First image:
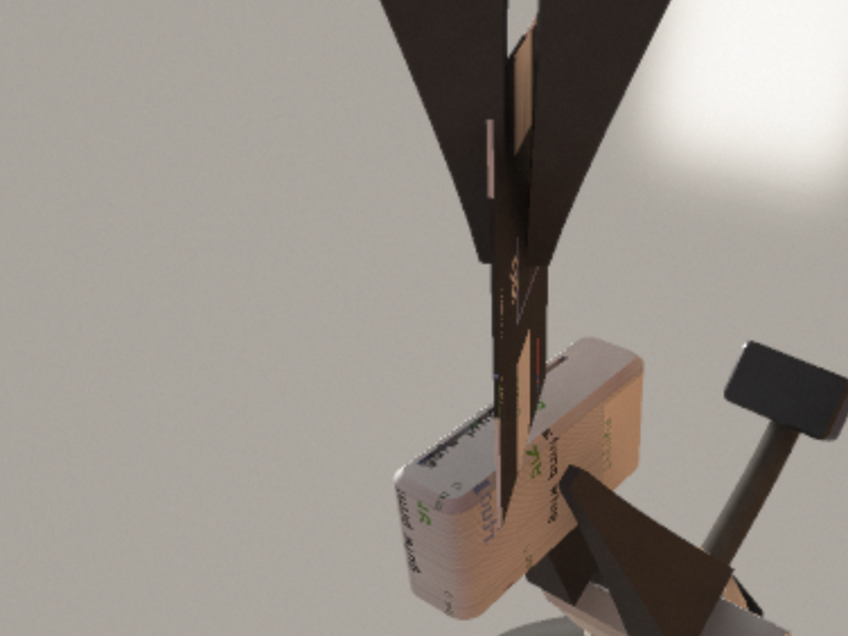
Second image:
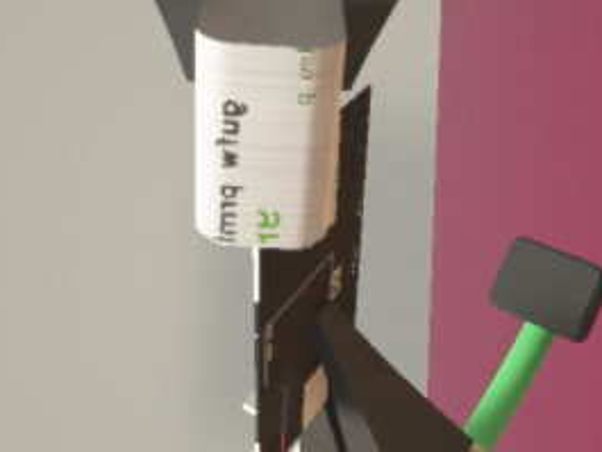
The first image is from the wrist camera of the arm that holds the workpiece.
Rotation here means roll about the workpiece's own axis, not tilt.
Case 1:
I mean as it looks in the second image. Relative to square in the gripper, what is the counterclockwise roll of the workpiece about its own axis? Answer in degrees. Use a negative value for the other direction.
10.1
